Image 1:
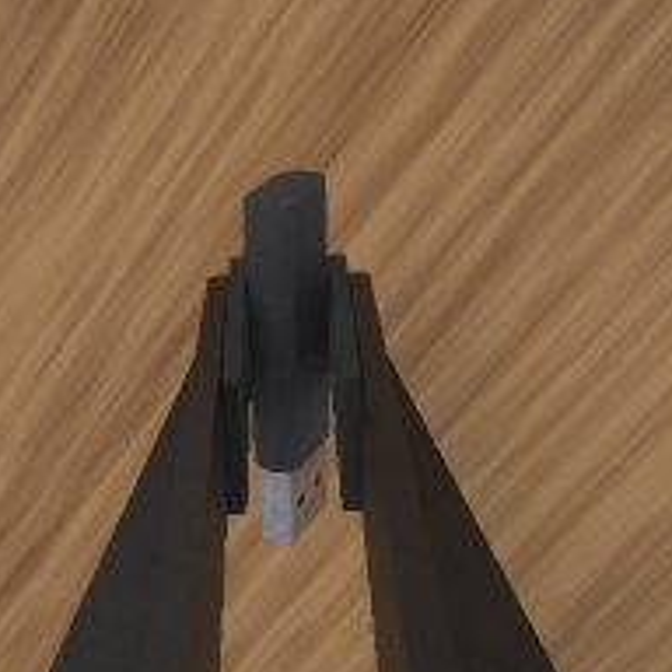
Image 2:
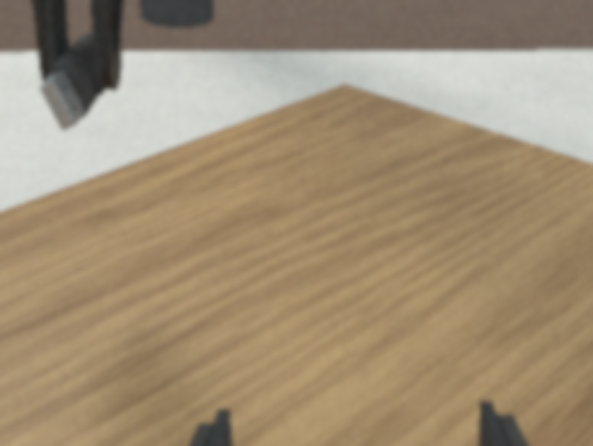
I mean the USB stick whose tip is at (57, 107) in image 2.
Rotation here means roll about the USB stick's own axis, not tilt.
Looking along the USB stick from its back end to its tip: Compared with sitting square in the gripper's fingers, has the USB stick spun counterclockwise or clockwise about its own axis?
Clockwise
